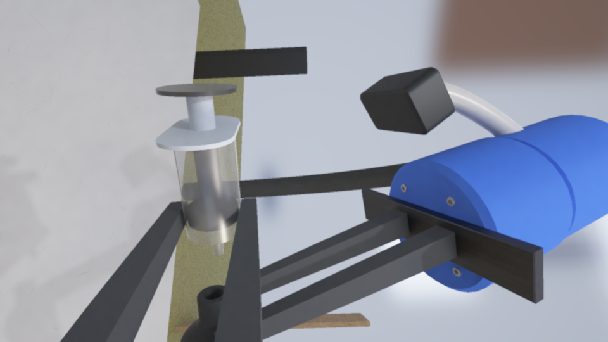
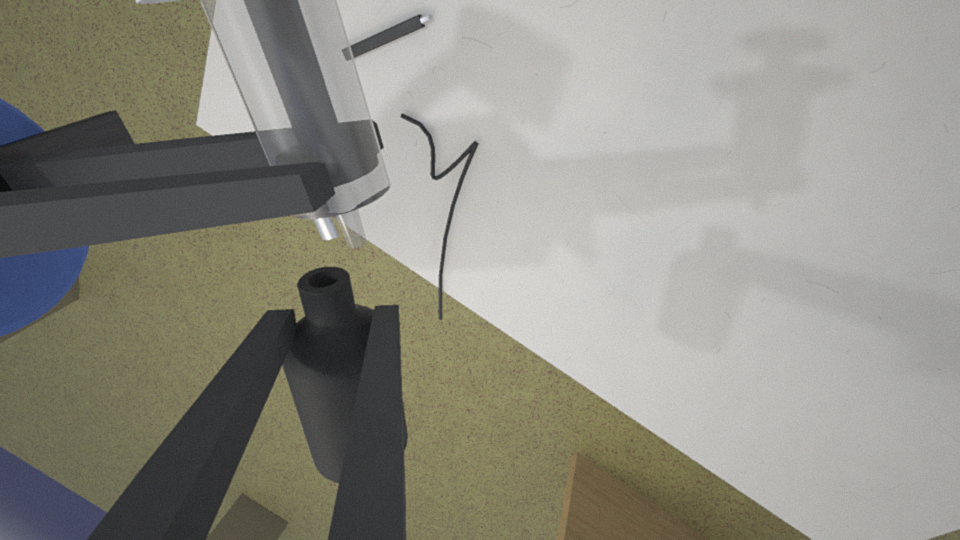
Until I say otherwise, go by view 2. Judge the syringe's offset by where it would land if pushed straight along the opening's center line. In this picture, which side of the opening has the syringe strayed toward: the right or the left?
It has strayed toward the right.

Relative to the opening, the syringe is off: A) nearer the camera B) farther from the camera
A

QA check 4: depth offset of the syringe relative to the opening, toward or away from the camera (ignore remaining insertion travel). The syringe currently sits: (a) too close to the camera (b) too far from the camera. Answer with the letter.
a

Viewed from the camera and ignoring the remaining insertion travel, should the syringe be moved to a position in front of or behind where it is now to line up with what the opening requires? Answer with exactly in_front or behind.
behind

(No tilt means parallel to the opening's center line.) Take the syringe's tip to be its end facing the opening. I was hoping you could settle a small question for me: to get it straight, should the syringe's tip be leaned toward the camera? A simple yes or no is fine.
No

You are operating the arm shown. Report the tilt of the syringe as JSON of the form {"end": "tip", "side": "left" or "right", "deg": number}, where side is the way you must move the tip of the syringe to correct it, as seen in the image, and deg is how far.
{"end": "tip", "side": "left", "deg": 8.5}

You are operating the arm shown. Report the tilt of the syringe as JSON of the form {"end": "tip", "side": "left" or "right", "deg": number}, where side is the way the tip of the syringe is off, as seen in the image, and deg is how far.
{"end": "tip", "side": "right", "deg": 8.5}
